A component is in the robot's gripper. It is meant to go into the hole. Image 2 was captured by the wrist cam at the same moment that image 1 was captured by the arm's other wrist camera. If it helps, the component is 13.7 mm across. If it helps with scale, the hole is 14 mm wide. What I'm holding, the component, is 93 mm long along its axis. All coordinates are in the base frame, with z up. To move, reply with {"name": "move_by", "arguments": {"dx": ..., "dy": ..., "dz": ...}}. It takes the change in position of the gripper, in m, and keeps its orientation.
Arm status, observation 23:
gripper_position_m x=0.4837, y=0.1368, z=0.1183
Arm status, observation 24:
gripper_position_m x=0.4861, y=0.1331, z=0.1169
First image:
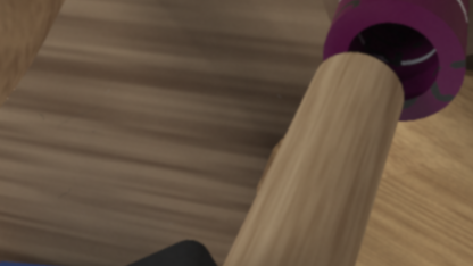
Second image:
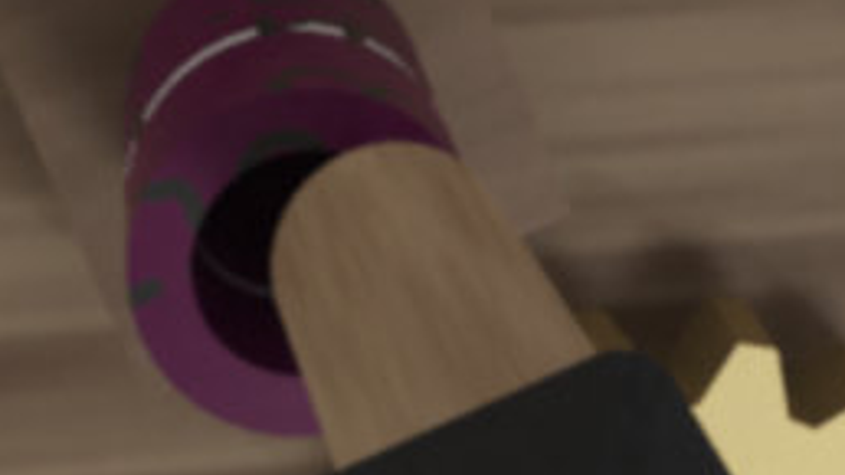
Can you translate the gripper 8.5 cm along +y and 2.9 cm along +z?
{"name": "move_by", "arguments": {"dx": 0.0000, "dy": 0.0850, "dz": 0.0290}}

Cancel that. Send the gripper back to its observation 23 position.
{"name": "move_by", "arguments": {"dx": -0.0024, "dy": 0.0037, "dz": 0.0014}}
